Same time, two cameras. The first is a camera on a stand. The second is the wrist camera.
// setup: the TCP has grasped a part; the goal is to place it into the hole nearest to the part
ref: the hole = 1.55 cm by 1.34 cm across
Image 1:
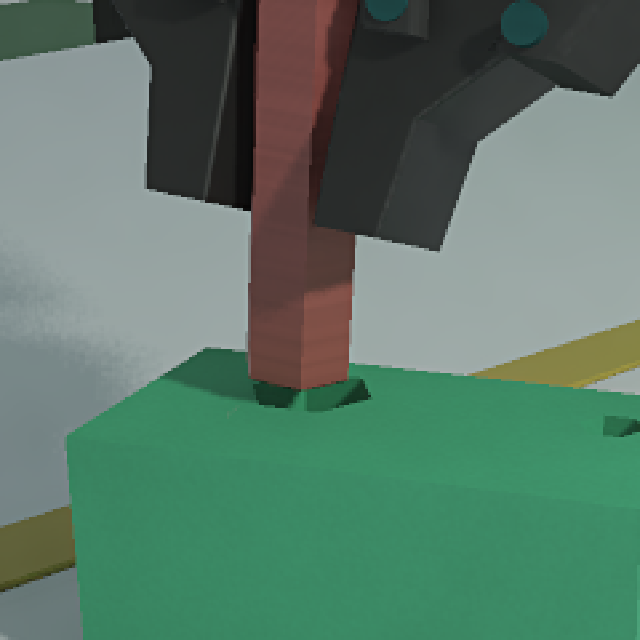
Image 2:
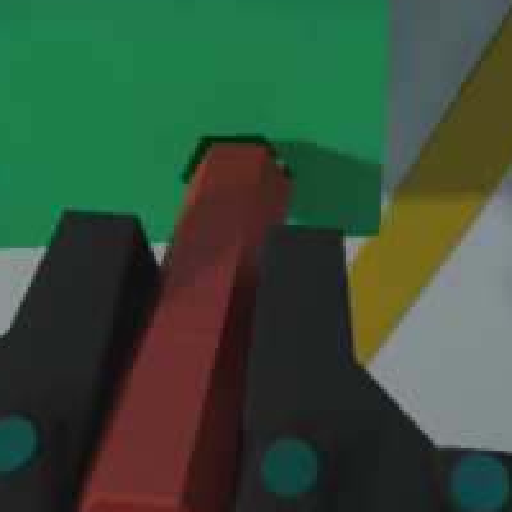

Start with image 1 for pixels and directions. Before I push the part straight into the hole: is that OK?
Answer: Not yet. Swing the part's back end 4.2 deg to the left and 5.0 deg further from the camera, pivoting on its tip. Roll it 2.6 deg anticlockwise, as seen from its back end. Shift the part 2 mm to the right and 1 mm further from the camera. Then push it straight in.
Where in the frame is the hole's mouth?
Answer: (311, 391)
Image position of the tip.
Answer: (296, 370)
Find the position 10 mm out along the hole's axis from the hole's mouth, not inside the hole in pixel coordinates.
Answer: (308, 311)
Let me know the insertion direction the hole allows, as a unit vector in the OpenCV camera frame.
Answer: [-0.01, 0.92, 0.39]
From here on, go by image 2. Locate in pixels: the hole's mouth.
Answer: (237, 176)
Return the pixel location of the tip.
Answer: (242, 179)
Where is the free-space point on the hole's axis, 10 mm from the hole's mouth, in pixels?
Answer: (232, 225)
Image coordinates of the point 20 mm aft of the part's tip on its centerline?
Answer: (213, 284)
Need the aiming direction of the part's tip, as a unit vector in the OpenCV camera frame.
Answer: [0.08, -0.64, 0.77]
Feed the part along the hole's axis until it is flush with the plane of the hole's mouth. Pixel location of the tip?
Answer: (243, 165)
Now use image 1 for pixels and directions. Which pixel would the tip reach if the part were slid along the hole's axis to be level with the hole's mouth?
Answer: (297, 395)
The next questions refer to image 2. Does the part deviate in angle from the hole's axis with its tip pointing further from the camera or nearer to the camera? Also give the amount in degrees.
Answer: 1.8 deg further
